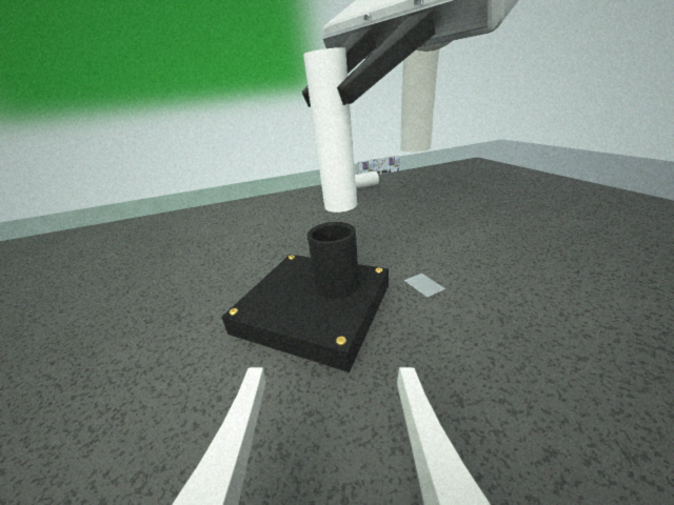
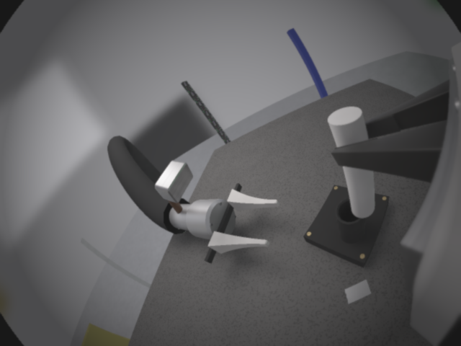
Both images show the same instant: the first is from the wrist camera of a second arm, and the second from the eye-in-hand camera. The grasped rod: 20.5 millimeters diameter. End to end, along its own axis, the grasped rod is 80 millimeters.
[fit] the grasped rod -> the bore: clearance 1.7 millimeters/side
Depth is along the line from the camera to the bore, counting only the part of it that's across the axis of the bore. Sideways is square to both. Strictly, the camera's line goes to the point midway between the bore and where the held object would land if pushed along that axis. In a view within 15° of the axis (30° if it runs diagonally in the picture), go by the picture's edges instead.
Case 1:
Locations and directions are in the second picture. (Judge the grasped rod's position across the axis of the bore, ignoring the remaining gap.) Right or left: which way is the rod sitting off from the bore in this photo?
right
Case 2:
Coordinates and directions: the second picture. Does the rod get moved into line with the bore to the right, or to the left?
left
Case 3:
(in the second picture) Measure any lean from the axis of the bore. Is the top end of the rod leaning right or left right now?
Left
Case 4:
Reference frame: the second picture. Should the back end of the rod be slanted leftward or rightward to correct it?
It should be slanted rightward.
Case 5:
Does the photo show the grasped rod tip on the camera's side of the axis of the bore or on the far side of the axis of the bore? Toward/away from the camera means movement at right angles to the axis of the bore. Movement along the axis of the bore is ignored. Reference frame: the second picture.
camera's side
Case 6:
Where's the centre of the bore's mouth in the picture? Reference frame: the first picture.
(331, 231)
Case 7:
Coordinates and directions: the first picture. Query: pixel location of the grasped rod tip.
(340, 205)
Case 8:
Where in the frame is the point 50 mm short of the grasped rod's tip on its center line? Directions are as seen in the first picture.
(331, 118)
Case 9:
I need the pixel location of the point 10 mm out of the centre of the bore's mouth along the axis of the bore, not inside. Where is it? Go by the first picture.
(329, 216)
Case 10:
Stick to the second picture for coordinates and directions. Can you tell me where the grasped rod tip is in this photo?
(363, 207)
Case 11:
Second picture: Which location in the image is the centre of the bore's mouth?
(350, 209)
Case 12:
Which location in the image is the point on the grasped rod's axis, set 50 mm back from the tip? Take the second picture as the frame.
(356, 158)
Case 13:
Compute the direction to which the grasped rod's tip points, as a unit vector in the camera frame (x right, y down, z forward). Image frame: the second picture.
[0.57, 0.72, 0.40]
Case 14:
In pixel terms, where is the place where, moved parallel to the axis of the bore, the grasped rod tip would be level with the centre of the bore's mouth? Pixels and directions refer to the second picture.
(363, 215)
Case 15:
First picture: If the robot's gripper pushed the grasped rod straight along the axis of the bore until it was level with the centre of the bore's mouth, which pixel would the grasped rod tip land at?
(342, 222)
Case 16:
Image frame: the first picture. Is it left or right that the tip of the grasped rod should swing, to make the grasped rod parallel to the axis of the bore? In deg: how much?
left, 1 degree
